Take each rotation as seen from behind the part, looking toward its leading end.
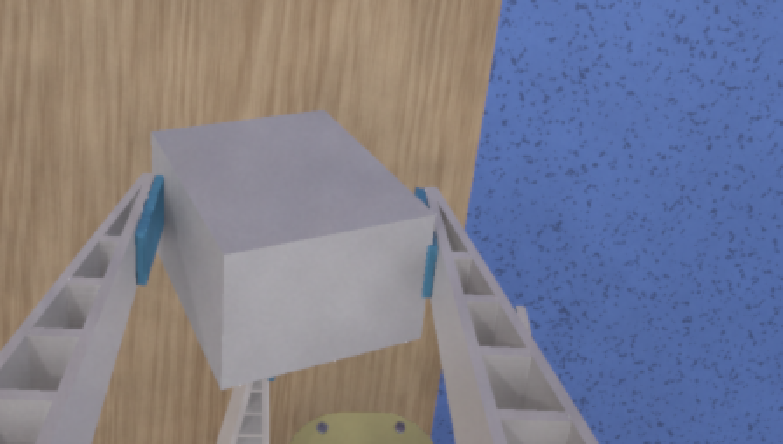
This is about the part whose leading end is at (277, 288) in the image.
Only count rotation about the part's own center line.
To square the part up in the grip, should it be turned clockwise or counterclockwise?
Clockwise
